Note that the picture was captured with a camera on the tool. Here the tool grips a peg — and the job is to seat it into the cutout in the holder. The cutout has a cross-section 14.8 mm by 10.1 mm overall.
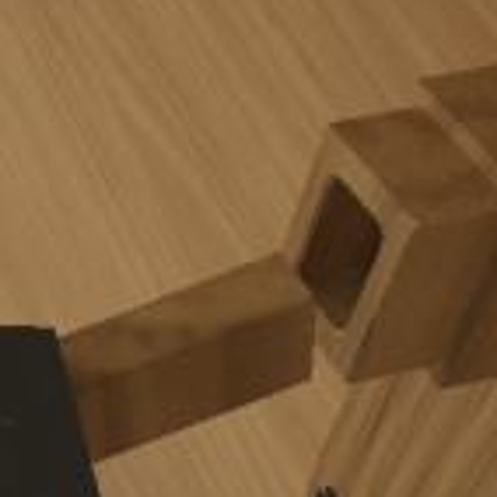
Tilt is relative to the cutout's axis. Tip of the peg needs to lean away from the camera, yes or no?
Yes

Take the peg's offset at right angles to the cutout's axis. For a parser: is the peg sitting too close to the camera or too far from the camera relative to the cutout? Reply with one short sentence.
It is too close to the camera.

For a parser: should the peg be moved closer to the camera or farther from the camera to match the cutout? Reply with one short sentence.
It should be moved farther from the camera.

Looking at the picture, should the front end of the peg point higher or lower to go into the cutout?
lower

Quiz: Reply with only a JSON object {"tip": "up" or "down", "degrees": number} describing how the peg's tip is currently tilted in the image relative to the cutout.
{"tip": "up", "degrees": 10}

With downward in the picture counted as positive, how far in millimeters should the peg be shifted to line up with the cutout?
-5.4 mm

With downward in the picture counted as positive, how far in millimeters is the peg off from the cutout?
+5.4 mm
